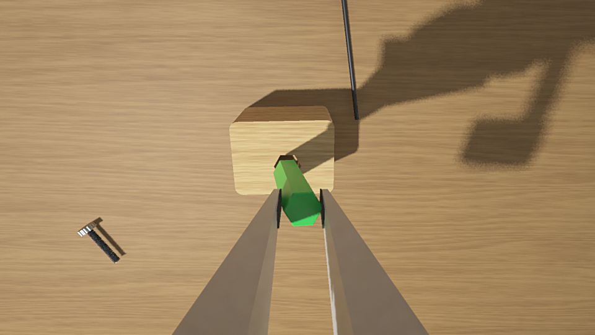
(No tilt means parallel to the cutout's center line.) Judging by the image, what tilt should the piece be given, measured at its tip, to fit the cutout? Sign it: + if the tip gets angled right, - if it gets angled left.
8°
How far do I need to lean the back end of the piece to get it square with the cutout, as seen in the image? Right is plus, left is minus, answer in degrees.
-8°
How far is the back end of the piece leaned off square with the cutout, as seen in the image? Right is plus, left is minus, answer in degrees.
8°
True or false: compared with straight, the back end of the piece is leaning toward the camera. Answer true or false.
true
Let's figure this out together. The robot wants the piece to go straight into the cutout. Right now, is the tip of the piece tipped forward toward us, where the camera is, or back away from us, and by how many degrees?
Back away from us, 8 degrees.
